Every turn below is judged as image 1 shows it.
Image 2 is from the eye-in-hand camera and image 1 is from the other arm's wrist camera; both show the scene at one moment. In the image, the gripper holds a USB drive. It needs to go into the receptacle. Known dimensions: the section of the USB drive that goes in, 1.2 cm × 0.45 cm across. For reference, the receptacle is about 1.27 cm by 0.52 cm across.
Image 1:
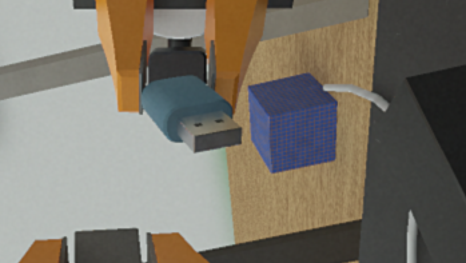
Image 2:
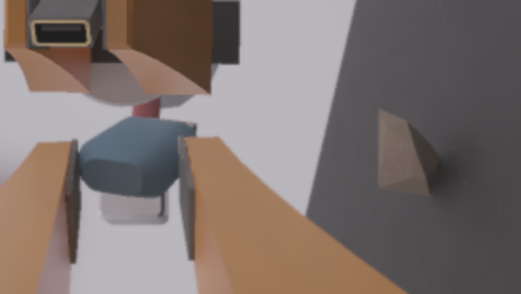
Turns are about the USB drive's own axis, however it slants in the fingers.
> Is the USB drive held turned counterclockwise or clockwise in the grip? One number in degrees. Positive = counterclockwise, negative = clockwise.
4
